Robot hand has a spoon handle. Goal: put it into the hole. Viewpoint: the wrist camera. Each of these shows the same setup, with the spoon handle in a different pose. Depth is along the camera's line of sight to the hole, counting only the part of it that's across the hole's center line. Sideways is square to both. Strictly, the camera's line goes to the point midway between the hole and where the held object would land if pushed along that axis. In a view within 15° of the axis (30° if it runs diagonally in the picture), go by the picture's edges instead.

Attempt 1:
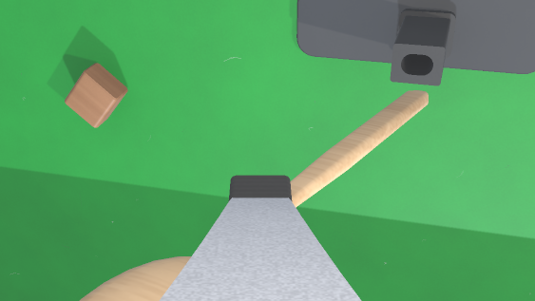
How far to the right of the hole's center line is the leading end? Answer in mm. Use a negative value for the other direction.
4

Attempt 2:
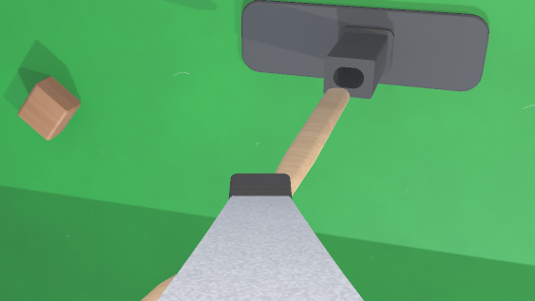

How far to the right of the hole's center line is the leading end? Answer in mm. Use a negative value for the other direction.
0

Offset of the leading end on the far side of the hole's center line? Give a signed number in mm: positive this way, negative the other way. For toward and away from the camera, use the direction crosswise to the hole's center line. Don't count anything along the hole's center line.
0

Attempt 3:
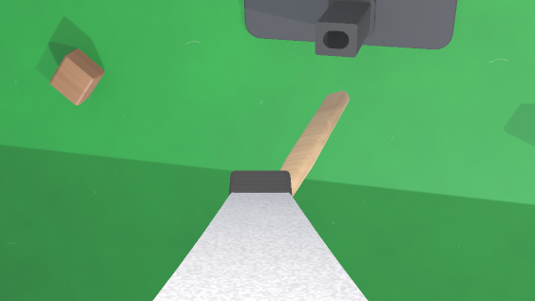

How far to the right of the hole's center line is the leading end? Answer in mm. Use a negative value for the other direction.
12

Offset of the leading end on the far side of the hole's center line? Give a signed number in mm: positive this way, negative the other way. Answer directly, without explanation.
-8

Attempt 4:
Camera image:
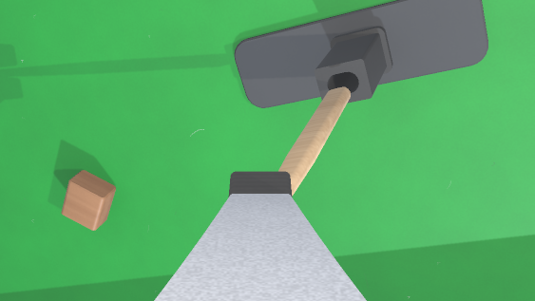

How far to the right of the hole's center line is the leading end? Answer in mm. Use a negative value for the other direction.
1

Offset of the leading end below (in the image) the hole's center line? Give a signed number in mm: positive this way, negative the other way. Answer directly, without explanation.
1

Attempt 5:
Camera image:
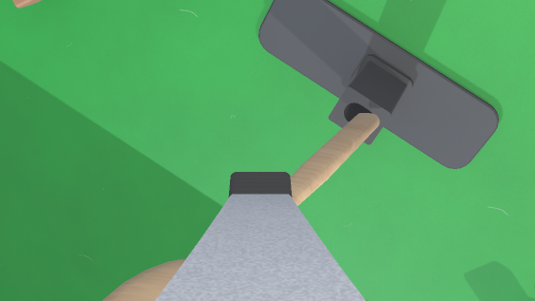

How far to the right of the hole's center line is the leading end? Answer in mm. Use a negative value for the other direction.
5

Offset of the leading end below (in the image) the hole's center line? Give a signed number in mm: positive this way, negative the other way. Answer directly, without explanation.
-1

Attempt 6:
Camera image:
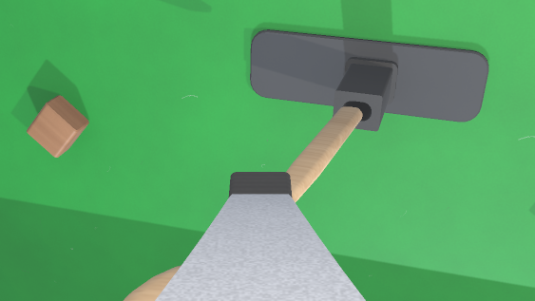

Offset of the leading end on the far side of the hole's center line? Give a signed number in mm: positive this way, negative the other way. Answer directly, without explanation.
-9

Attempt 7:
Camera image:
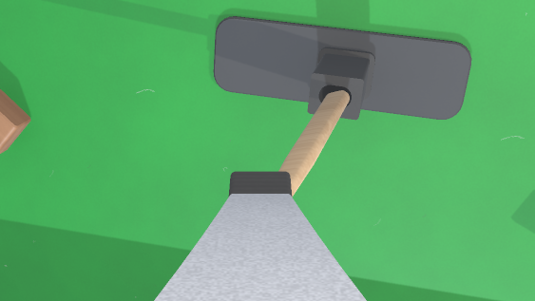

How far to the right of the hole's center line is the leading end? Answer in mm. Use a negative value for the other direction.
1

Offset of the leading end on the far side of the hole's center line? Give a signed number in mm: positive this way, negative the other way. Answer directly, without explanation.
-1
